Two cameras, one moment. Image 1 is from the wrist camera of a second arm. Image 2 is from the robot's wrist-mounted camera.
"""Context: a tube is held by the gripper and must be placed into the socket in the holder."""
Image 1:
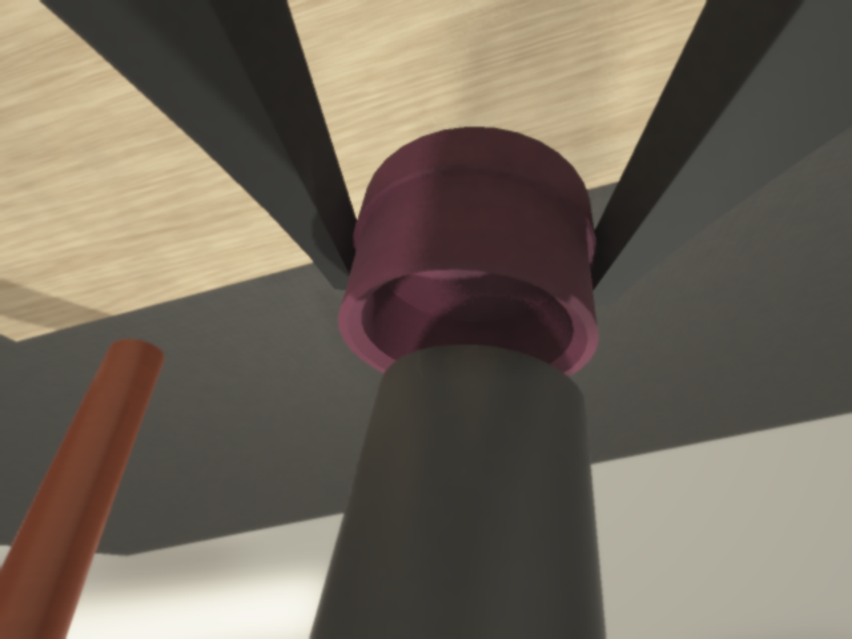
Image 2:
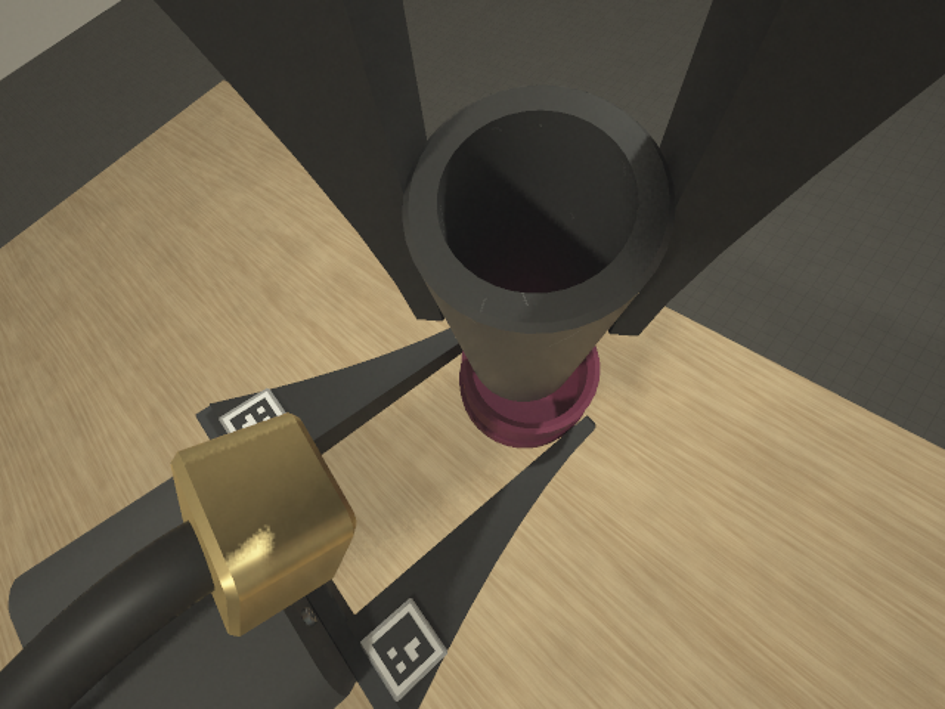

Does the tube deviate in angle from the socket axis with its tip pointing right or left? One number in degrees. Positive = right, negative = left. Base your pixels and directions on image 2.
2

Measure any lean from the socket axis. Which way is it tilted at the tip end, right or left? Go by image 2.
right

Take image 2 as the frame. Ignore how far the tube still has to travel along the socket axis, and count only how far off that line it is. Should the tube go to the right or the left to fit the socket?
It should go to the right.

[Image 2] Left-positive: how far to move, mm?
-4 mm

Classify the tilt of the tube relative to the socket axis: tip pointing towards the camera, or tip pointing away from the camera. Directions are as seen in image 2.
away

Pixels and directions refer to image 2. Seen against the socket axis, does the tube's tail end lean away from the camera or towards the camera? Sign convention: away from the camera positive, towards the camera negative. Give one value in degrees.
-7
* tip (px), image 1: (478, 405)
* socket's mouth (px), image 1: (462, 345)
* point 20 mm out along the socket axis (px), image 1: (453, 458)
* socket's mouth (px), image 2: (530, 364)
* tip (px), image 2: (522, 348)
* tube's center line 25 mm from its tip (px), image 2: (524, 327)
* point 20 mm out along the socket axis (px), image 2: (537, 344)
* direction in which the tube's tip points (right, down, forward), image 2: [0.09, 0.19, 0.98]
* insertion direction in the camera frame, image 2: [0.02, 0.30, 0.95]
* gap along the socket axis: 12 mm
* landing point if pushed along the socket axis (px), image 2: (519, 359)
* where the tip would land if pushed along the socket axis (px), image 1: (481, 341)

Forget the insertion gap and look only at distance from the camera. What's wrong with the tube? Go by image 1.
Too close to the camera.

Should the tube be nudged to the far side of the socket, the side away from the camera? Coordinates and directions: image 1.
Yes
